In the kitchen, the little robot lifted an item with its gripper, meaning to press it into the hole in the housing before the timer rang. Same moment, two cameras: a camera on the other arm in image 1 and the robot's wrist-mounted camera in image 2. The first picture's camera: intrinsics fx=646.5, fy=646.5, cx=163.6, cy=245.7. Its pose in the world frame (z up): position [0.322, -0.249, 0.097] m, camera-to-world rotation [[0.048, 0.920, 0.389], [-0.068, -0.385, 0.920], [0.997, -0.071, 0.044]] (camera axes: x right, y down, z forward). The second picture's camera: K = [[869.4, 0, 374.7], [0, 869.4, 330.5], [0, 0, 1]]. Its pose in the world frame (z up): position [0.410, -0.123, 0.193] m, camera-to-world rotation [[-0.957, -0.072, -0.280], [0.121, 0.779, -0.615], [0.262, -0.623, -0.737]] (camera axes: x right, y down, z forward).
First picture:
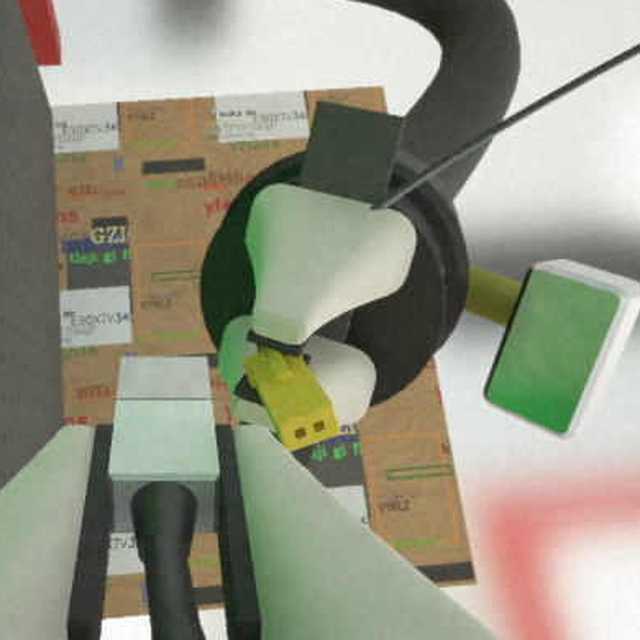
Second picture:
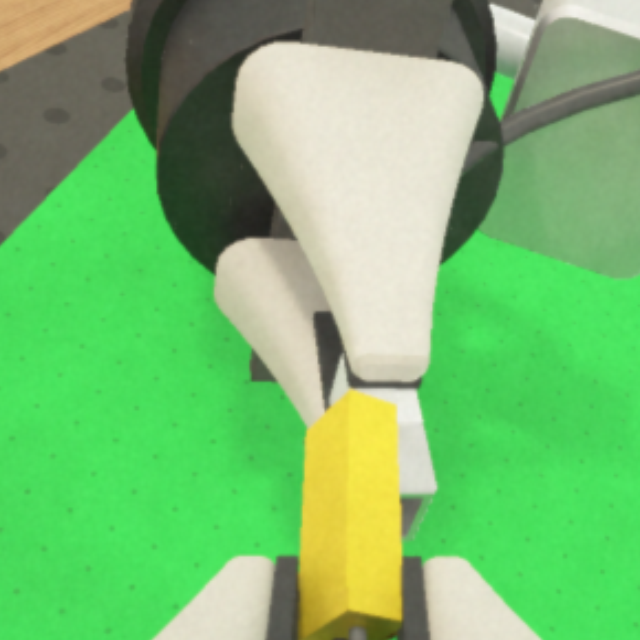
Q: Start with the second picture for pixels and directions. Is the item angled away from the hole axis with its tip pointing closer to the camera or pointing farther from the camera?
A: closer
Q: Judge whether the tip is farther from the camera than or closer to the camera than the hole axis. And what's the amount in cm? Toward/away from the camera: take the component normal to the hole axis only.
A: closer, 2.40 cm
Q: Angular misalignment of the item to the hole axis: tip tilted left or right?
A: right
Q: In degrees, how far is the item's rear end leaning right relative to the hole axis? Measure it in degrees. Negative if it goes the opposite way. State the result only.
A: -7.8
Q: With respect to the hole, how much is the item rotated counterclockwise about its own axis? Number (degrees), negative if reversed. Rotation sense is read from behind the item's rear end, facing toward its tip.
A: -18.8
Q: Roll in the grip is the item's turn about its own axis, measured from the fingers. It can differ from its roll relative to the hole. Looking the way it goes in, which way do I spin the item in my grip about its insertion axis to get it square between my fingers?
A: Counterclockwise
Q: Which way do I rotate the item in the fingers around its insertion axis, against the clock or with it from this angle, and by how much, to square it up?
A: Against the clock, 29.5°
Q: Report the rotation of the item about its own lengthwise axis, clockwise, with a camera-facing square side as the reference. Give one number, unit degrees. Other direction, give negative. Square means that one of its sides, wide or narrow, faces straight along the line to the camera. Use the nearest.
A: 29.5
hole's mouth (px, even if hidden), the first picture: [164, 381]
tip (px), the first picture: [309, 429]
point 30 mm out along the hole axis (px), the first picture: [164, 287]
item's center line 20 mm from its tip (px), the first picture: [276, 369]
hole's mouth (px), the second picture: [391, 518]
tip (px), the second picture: [350, 415]
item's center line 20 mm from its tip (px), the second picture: [348, 607]
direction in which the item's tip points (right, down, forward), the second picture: [-0.01, -0.78, 0.62]
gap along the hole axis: 0.11 cm
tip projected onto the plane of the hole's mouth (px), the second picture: [349, 407]
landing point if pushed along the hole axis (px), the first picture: [311, 434]
